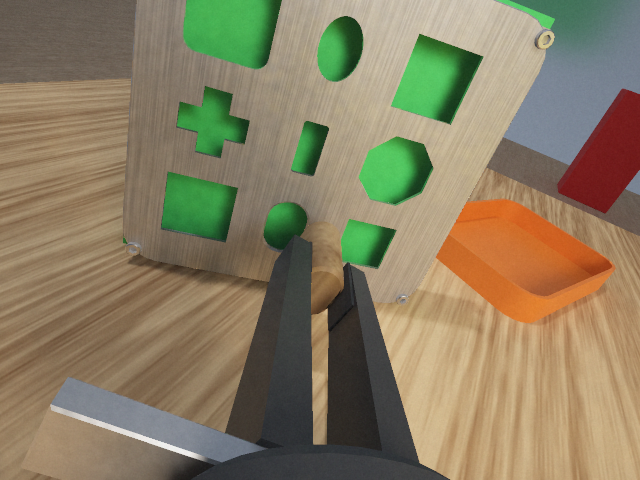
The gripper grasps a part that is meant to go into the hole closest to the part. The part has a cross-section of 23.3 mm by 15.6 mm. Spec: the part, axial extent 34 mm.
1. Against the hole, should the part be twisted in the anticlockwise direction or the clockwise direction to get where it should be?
anticlockwise
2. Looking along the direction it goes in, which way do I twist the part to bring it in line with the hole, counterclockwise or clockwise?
Twist it 16° counterclockwise.
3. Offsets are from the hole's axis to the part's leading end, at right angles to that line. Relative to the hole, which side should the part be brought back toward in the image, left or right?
Left
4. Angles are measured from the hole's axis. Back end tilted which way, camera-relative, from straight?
Toward the camera.
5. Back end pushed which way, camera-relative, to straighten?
Away from the camera.
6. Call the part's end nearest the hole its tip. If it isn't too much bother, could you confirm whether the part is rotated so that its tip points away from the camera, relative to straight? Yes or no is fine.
Yes
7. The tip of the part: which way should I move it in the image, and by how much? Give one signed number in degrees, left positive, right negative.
5°
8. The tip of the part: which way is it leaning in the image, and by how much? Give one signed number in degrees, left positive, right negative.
-5°
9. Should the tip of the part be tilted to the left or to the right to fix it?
The tip should be tilted to the left.
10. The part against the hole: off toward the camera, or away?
away
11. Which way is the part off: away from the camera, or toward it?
away
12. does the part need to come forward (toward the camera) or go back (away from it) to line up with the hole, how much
forward, 1.7 mm
